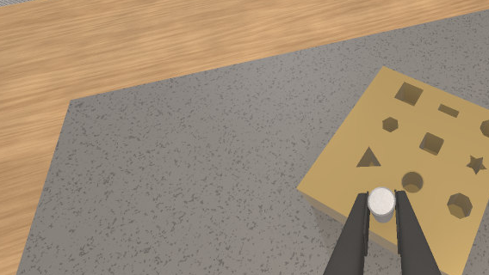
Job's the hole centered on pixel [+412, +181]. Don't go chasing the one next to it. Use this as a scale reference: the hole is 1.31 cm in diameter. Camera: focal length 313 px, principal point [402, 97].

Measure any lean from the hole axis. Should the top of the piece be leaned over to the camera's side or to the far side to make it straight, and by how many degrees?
To the far side, 8.9 degrees.
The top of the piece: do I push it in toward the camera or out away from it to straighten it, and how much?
Out away from the camera, 8.9 degrees
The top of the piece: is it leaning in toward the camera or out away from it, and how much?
In toward the camera, 8.9 degrees
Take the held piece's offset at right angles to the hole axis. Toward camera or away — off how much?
18.7 mm toward the camera.
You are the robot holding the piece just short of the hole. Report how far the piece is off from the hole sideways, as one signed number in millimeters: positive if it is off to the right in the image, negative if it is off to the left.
-17.3 mm
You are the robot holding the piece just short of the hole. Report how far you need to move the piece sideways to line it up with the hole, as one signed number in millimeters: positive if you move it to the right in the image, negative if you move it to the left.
+17.3 mm
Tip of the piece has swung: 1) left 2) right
1
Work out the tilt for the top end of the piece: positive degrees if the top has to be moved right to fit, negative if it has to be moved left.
-1.8°
